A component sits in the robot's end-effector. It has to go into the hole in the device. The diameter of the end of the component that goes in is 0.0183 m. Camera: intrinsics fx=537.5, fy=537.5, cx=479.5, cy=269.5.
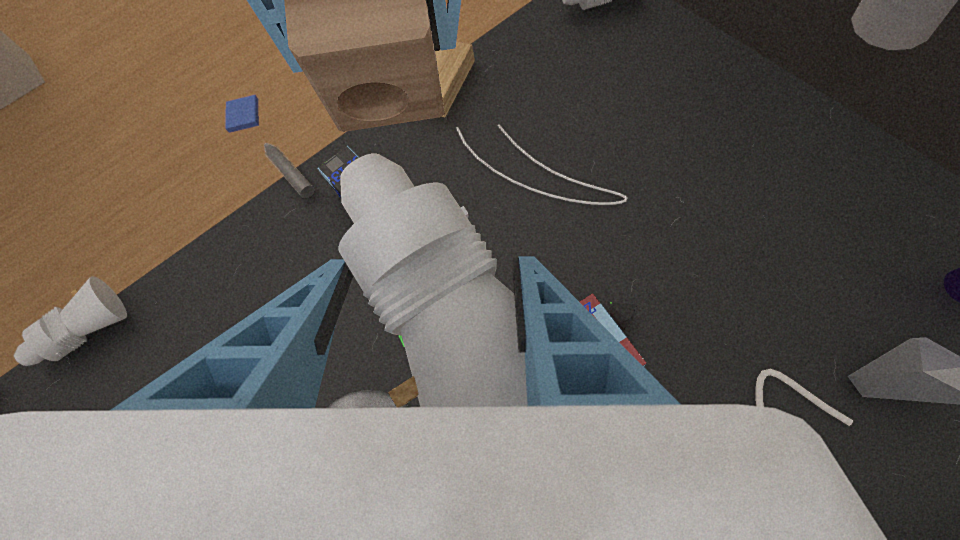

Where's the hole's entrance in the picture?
x=373, y=103

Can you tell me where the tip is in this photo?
x=361, y=168

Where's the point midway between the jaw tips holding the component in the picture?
x=432, y=264

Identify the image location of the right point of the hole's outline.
x=408, y=100

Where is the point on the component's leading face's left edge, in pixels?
x=340, y=179

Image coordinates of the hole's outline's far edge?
x=374, y=120

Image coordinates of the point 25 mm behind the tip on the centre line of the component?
x=410, y=246

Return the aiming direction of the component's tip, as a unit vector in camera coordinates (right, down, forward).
[-0.54, -0.83, 0.16]

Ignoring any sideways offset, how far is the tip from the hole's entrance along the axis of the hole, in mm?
19.6 mm

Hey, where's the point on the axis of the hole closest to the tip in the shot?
x=381, y=169

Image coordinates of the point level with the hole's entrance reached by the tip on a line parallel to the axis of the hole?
x=353, y=101

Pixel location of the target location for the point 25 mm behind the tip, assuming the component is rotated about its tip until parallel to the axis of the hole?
x=372, y=259

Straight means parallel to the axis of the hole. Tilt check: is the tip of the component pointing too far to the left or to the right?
left

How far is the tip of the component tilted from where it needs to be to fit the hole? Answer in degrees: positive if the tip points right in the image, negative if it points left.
-24°
